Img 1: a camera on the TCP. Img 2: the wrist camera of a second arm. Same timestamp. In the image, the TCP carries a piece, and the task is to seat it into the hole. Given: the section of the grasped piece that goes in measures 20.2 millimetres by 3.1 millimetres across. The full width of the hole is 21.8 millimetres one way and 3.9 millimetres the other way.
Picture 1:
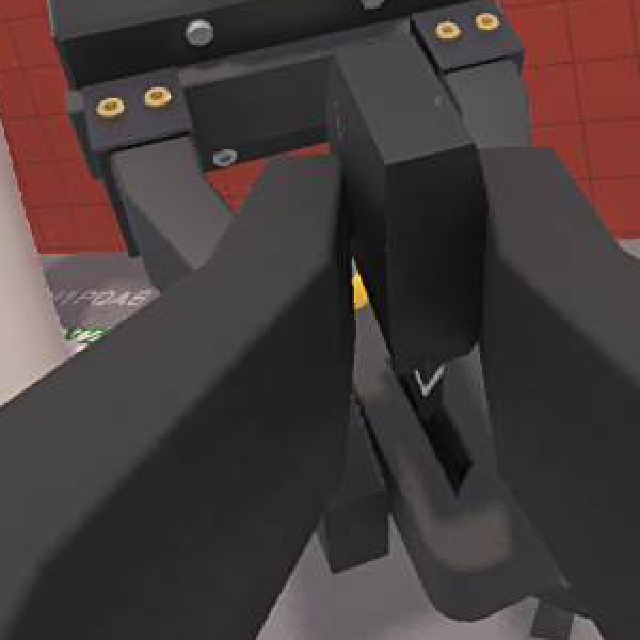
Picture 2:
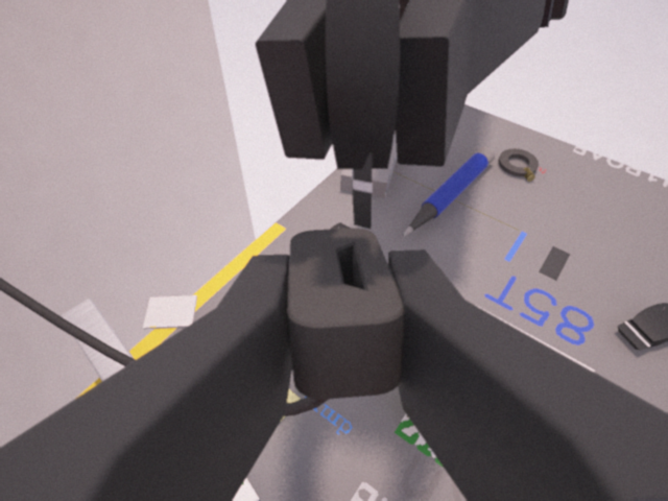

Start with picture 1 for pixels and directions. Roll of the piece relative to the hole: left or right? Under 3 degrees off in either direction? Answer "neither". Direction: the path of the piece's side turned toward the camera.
Left

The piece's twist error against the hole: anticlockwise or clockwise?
The twist error is clockwise.

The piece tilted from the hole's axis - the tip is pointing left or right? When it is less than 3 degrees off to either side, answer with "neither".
neither

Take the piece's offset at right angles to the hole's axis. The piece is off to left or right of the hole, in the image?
Left

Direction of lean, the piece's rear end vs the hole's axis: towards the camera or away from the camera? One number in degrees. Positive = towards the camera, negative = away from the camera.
0

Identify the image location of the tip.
x=410, y=357

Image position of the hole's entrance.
x=433, y=417

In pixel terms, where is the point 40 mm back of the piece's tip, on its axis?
x=401, y=122

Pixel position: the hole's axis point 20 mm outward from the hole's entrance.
x=432, y=329

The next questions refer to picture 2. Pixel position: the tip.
x=360, y=211

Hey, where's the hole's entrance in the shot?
x=349, y=264

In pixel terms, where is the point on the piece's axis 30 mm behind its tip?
x=360, y=42

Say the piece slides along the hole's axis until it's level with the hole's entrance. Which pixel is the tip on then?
x=360, y=268

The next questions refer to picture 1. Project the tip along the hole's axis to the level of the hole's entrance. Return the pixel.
x=412, y=410
